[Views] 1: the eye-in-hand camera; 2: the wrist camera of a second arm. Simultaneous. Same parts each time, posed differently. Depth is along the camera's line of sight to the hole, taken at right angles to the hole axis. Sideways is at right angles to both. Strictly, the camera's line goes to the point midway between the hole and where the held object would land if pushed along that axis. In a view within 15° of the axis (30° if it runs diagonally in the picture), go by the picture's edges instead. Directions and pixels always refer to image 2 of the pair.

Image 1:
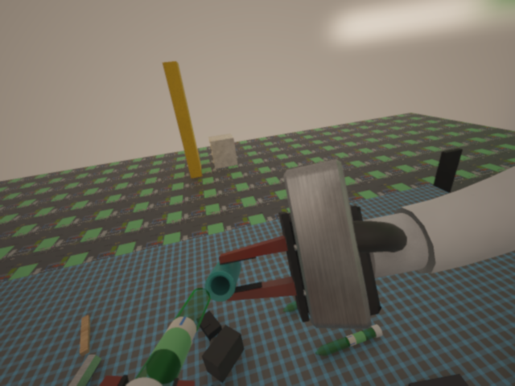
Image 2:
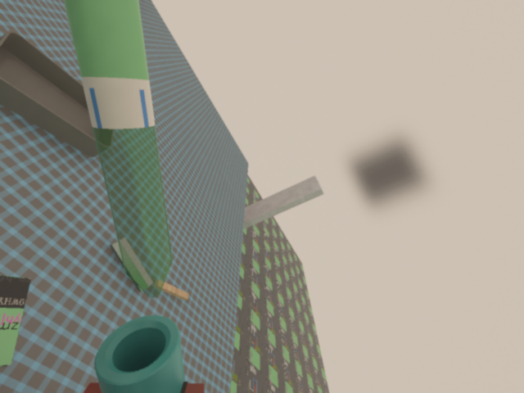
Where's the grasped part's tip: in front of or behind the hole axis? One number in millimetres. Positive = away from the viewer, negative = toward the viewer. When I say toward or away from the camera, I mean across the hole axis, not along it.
6.9
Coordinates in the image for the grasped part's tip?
(154, 294)
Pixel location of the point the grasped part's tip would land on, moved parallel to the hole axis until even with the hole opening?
(158, 319)
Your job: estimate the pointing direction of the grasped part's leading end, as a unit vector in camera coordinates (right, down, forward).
[-0.03, 0.93, 0.37]

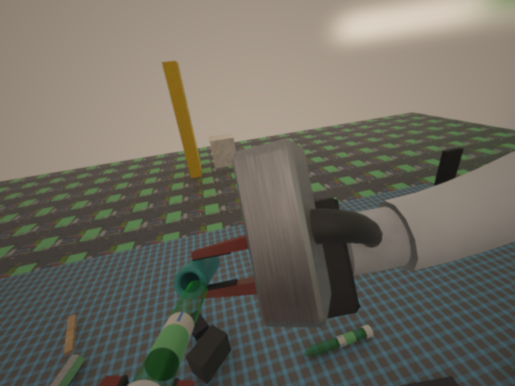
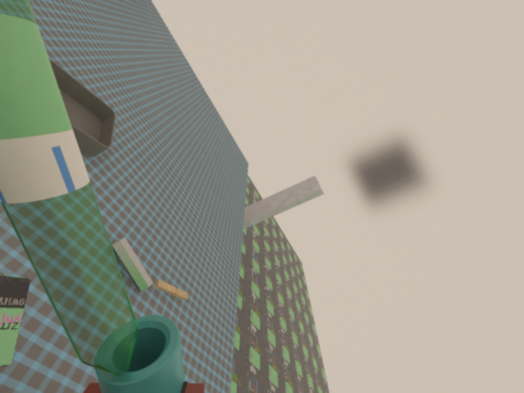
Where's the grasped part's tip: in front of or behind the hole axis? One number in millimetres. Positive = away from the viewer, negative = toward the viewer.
-5.8
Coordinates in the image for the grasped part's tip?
(122, 369)
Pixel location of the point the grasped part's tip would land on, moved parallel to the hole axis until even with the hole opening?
(122, 370)
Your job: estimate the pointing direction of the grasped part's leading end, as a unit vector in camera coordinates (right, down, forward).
[0.05, 0.92, 0.39]
